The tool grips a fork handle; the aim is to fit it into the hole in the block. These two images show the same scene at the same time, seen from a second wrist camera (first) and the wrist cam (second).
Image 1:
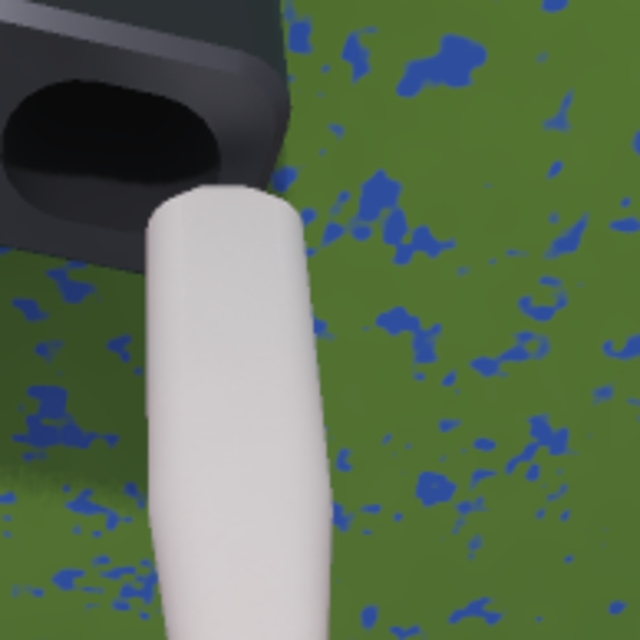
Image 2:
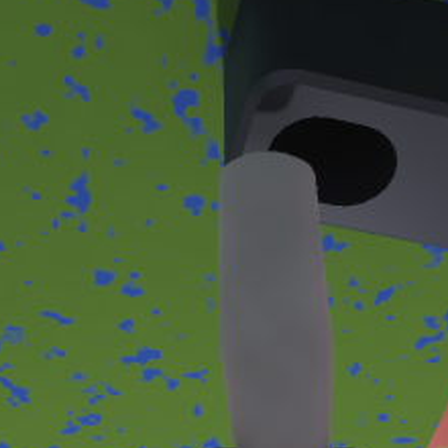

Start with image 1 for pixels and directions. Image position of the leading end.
(223, 211)
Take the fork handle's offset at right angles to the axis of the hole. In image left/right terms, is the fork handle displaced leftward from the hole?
No
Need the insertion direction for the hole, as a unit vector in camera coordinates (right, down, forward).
[-0.02, -0.78, 0.63]
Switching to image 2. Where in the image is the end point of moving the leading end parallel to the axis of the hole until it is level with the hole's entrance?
(265, 149)
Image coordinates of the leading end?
(266, 167)
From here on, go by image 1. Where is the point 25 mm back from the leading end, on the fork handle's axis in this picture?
(232, 374)
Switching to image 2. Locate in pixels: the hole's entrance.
(331, 163)
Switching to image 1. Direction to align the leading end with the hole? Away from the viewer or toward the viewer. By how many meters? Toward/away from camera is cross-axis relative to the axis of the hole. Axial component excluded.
0.0031 m toward
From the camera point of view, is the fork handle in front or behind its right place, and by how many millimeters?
Behind, 3.1 mm
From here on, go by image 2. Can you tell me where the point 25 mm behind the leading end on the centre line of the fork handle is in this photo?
(272, 267)
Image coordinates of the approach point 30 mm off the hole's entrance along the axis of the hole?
(346, 281)
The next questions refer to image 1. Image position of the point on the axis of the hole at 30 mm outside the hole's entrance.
(108, 351)
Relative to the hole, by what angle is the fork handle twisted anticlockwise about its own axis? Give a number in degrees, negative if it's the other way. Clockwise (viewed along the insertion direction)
13
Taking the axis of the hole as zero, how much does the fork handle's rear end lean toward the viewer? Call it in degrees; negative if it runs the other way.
0
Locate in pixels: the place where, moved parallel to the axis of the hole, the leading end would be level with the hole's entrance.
(222, 182)
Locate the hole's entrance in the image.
(111, 159)
